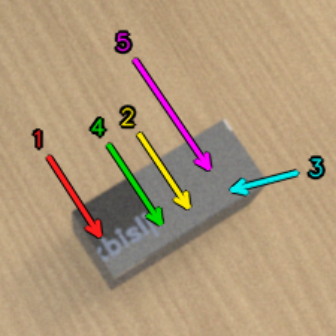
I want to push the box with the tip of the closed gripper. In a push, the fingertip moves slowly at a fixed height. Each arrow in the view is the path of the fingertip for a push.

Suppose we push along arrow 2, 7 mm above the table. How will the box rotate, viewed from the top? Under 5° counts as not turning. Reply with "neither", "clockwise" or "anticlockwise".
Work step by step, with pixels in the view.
The push goes from (139, 134) to (187, 206).
In the view, it goes mostly down.
The center of mass is at (165, 207). Projected to the push's height, it's at (163, 213).
The push's line passes right of the center of mass.
Pushing down, right of the center of mass, turns it clockwise.
Answer: clockwise
